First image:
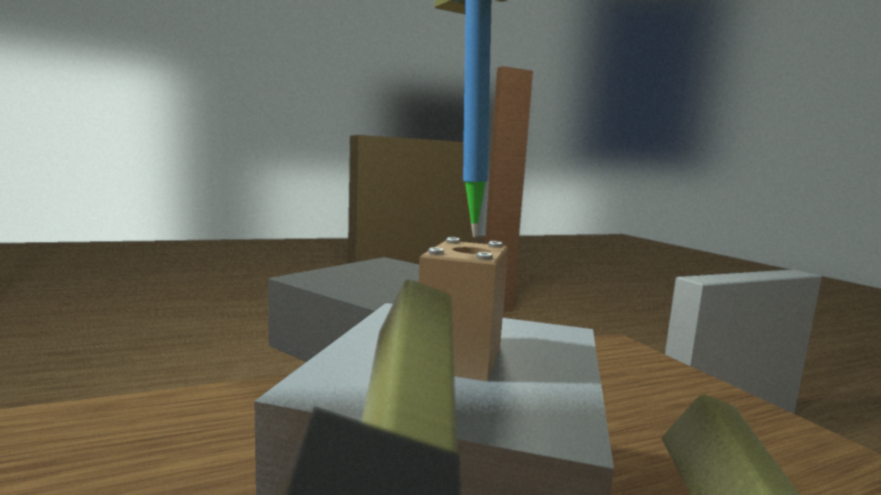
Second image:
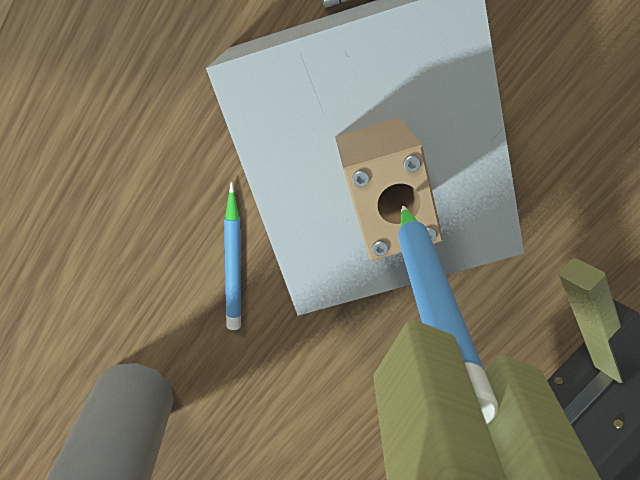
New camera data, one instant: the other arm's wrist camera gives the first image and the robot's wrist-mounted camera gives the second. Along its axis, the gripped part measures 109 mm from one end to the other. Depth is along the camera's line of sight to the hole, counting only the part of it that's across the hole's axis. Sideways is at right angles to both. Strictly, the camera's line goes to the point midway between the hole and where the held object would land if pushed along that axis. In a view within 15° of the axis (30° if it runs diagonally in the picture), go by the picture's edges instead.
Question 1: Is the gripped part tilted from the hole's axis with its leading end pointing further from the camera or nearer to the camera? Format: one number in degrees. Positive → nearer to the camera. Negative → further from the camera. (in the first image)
-1
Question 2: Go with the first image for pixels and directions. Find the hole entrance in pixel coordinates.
(471, 250)
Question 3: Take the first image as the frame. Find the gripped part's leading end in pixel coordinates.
(474, 237)
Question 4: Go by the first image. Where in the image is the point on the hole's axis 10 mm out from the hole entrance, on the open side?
(472, 227)
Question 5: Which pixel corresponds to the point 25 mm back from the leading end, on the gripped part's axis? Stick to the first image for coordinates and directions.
(475, 179)
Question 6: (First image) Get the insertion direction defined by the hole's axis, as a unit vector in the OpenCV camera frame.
[-0.05, 0.98, 0.18]
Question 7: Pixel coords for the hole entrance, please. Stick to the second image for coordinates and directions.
(398, 204)
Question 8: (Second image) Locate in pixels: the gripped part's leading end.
(403, 207)
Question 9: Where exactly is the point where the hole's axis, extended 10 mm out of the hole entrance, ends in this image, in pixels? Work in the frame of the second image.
(403, 213)
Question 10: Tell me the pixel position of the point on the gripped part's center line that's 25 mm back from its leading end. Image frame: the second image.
(413, 235)
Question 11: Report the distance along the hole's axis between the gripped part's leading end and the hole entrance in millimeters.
5.9 mm
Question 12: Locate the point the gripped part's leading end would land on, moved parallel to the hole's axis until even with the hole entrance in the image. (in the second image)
(400, 201)
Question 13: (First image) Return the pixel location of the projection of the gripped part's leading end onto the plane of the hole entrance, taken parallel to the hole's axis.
(473, 250)
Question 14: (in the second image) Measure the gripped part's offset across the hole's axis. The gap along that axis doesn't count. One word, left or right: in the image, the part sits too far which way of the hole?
right
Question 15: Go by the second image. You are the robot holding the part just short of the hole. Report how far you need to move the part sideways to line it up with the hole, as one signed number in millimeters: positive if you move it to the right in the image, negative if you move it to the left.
-1.0 mm
